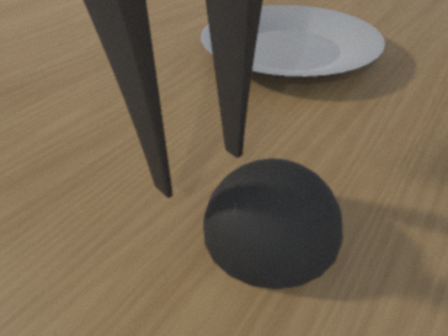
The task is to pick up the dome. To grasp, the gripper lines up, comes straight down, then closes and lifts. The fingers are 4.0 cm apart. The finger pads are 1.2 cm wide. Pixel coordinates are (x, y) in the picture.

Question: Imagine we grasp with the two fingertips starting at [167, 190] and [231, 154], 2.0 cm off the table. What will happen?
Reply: The fingers miss it, and close on air.
